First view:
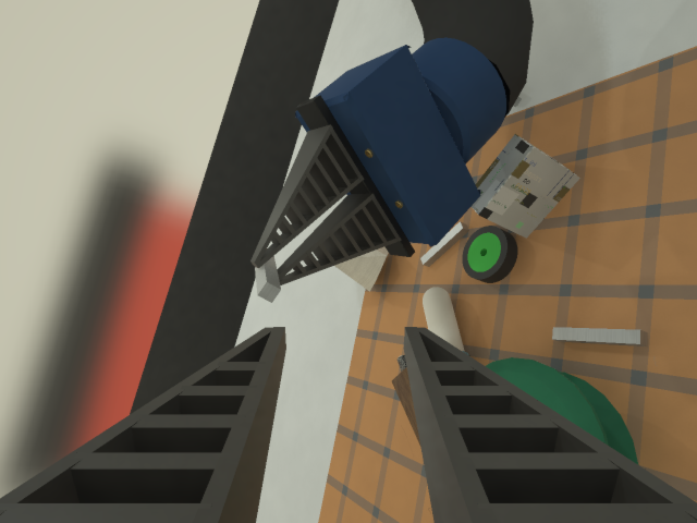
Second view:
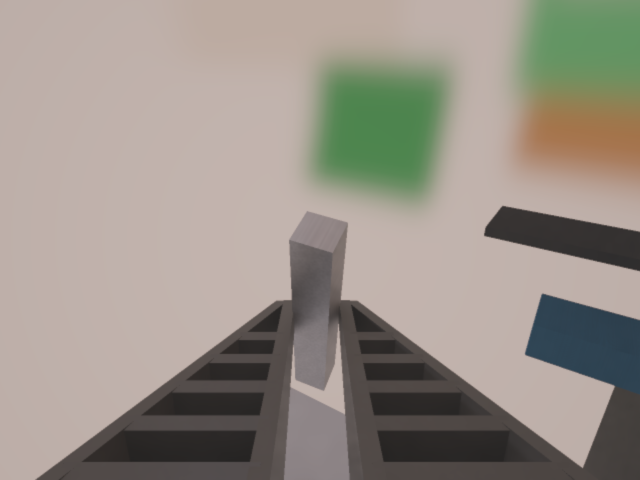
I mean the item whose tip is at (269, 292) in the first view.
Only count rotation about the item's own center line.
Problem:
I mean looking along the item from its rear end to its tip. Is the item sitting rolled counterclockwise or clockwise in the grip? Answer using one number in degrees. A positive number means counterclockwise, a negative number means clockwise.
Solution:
-21.8

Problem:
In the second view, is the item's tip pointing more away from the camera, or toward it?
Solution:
away

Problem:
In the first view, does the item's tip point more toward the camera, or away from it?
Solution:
toward

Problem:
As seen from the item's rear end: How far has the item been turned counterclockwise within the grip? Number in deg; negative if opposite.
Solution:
-21.8
